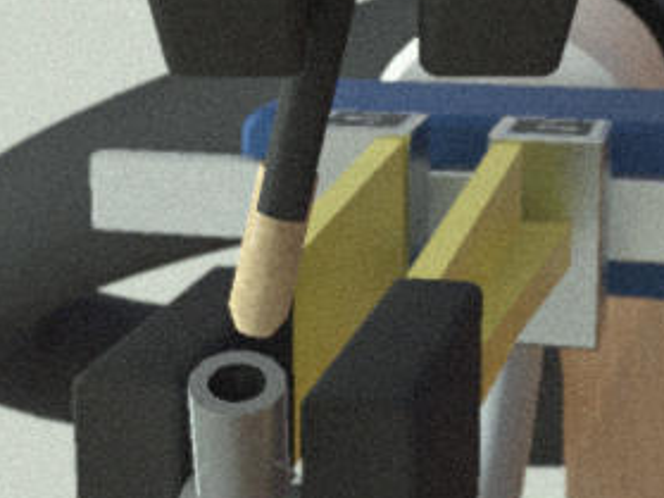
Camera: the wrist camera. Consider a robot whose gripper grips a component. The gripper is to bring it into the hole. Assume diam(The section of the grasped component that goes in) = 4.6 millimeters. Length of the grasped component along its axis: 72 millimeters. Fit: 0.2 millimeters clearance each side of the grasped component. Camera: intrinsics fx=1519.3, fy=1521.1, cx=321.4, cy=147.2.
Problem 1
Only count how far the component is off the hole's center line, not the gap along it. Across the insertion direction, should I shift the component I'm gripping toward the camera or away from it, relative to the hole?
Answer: I should shift it away from the camera.
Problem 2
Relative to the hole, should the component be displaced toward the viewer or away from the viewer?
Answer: Away from the viewer
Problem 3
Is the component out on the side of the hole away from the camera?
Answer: No
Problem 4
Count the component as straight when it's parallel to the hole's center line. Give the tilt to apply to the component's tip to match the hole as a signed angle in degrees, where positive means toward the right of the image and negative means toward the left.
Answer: +14°
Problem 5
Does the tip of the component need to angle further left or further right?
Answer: Further right
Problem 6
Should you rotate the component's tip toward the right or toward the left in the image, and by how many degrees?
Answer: Toward the right, 14°
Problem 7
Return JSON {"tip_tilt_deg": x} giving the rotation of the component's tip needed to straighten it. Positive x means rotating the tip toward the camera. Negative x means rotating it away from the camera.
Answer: {"tip_tilt_deg": -15}
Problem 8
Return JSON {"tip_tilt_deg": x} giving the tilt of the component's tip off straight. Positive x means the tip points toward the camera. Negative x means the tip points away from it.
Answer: {"tip_tilt_deg": 15}
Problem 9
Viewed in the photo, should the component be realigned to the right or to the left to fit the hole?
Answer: Left
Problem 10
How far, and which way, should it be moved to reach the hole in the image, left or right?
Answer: 1.6 mm left
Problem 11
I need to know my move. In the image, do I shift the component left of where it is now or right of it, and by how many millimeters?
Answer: Left of it, 1.6 mm
